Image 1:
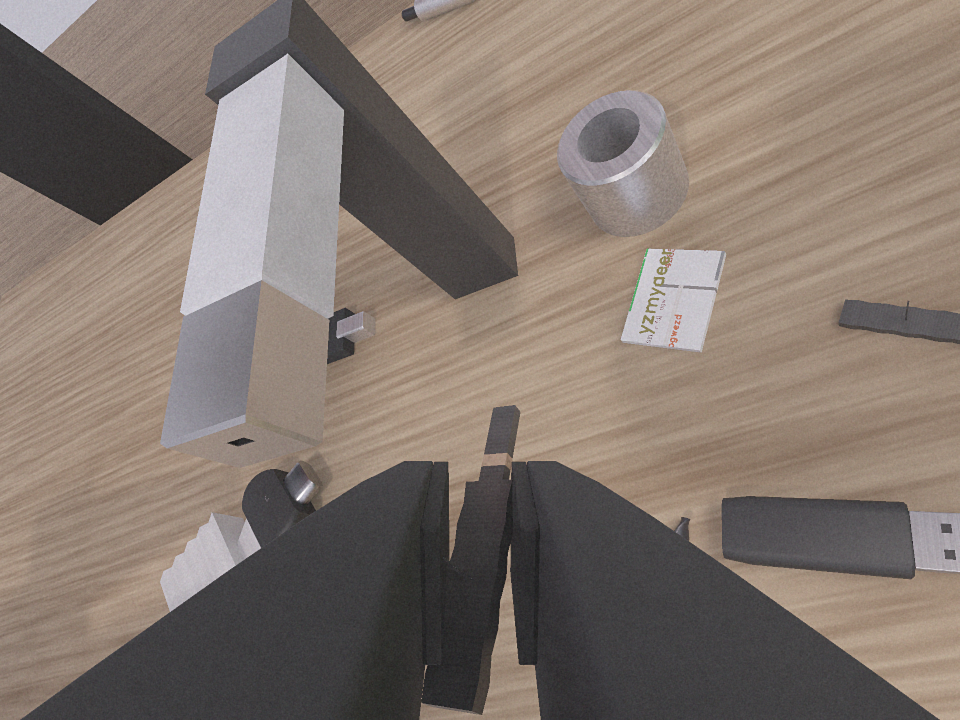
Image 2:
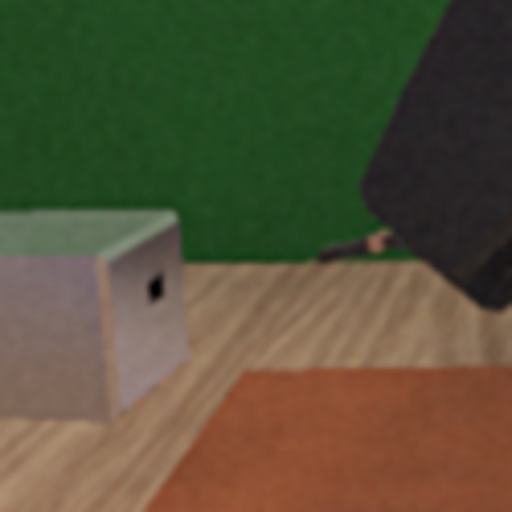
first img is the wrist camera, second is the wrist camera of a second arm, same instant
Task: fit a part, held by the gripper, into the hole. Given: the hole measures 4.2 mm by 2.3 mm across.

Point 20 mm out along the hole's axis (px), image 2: (337, 291)
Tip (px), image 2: (323, 255)
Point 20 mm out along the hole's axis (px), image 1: (226, 562)
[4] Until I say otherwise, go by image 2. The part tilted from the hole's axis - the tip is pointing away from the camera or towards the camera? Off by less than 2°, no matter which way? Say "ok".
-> Away
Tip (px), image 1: (506, 409)
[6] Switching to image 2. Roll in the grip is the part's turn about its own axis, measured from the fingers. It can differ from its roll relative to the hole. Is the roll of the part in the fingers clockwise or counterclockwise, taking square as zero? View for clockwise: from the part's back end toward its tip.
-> Counterclockwise
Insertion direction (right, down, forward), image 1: [-0.06, -0.89, 0.45]
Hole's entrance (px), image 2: (156, 289)
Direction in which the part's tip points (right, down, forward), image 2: [-0.86, 0.19, 0.47]
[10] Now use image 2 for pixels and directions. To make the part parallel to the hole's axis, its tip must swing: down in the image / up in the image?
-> Up
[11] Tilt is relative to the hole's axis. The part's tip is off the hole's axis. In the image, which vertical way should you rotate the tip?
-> Up
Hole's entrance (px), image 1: (240, 442)
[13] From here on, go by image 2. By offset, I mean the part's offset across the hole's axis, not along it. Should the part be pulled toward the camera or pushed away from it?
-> pulled
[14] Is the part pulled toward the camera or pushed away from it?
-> pushed
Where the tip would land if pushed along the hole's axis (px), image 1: (504, 385)
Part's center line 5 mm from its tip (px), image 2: (357, 247)
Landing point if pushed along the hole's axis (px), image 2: (295, 255)
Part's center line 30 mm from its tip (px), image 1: (466, 625)
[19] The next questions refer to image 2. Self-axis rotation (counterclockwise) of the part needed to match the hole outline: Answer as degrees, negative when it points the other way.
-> 1
